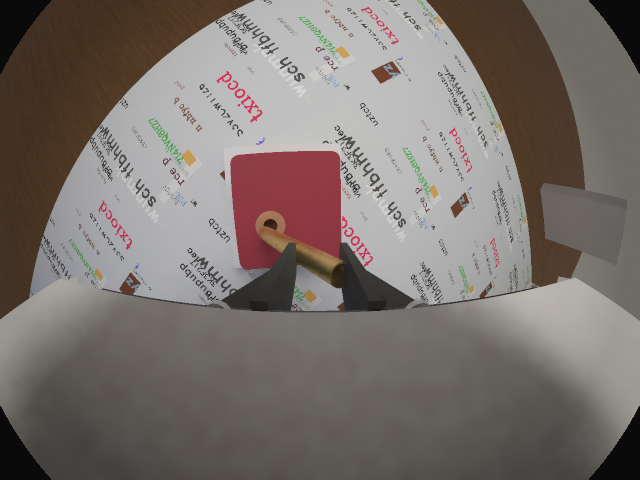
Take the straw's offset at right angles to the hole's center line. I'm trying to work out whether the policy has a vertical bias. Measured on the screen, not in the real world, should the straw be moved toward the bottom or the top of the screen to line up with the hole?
Top
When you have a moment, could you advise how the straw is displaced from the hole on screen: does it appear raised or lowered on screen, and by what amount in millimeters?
Lowered, 3 mm
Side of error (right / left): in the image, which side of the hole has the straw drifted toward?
Left
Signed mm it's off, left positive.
4 mm
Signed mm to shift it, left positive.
-4 mm
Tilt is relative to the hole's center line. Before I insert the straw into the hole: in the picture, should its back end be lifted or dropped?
Dropped
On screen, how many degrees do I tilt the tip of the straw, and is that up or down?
3°, up
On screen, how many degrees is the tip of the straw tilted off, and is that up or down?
3°, down
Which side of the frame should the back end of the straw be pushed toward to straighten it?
Left
